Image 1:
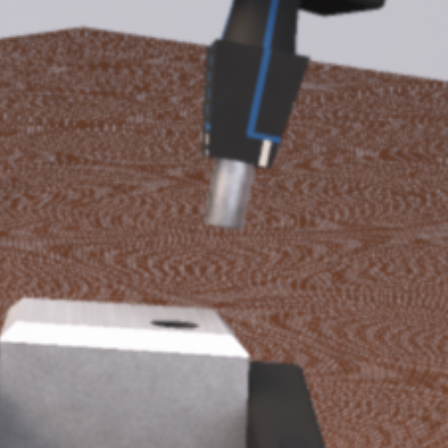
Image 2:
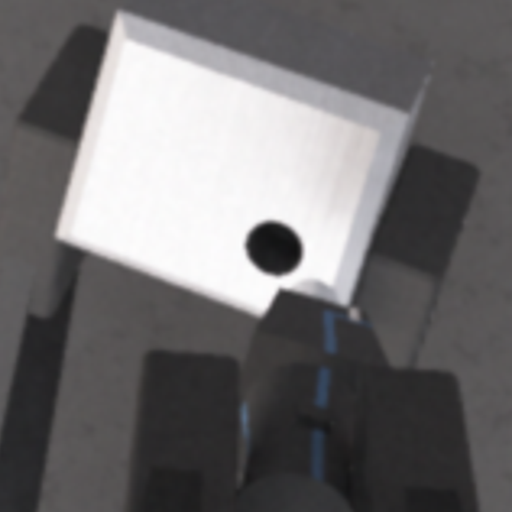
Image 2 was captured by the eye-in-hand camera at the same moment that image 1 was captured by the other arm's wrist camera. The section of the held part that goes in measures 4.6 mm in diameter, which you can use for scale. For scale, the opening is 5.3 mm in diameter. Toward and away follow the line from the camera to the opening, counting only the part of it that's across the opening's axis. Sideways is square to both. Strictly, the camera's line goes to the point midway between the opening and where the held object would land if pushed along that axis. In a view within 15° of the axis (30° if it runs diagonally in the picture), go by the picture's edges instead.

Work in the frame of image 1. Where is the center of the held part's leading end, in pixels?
x=222, y=226
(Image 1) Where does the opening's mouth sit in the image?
x=174, y=324
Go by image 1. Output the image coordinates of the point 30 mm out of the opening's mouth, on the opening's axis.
x=184, y=70
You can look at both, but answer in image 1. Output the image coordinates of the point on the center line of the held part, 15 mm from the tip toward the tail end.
x=246, y=103
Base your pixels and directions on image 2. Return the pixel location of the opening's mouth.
x=274, y=248
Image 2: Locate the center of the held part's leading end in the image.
x=311, y=301
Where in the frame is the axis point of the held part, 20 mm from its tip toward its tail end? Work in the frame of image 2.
x=302, y=410
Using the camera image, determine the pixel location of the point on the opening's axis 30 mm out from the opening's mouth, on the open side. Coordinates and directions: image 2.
x=191, y=400
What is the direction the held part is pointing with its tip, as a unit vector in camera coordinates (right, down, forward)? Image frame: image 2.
[0.16, -0.24, 0.96]
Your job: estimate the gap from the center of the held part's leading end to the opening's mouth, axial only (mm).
11.6
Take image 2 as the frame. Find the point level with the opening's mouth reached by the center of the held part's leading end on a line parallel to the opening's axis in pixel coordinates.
x=337, y=247
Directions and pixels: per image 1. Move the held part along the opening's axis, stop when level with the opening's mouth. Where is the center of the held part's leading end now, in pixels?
x=219, y=324
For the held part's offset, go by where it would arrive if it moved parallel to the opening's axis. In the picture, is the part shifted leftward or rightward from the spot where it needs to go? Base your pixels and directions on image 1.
It's shifted rightward.
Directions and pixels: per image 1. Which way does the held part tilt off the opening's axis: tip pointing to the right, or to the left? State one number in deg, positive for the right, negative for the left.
-9
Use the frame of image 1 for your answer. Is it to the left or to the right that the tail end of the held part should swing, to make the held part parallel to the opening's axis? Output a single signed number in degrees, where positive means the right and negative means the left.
-9
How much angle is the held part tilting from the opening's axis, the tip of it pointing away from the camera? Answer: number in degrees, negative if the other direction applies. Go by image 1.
-4
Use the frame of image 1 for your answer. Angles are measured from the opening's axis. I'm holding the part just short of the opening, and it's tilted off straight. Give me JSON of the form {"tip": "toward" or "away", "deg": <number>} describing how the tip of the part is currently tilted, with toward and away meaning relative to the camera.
{"tip": "toward", "deg": 4}
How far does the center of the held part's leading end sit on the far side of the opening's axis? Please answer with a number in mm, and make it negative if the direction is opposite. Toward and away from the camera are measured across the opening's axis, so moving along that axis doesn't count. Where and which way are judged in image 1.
2.9
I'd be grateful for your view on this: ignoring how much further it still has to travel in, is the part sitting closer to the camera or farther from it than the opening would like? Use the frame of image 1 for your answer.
farther
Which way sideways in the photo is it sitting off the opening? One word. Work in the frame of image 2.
right
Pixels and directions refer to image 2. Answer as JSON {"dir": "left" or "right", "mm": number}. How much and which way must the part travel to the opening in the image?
{"dir": "left", "mm": 5.0}
